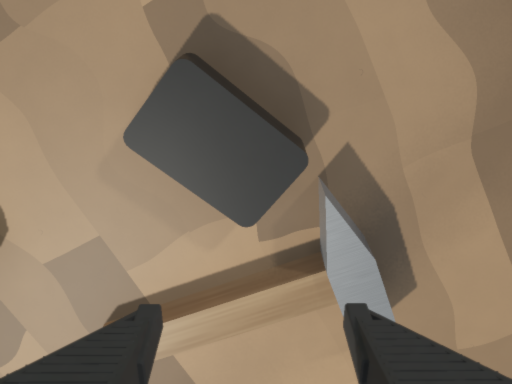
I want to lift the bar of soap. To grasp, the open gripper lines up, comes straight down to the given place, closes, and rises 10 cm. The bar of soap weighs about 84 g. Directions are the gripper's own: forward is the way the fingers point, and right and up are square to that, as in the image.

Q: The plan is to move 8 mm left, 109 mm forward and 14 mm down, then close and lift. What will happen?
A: It slips out as the fingers close.

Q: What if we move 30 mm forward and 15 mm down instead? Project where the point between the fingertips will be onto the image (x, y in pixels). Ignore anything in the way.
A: (253, 293)

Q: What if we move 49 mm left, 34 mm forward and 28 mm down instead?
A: (128, 315)

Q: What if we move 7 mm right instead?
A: (275, 315)

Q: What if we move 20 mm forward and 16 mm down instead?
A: (253, 315)
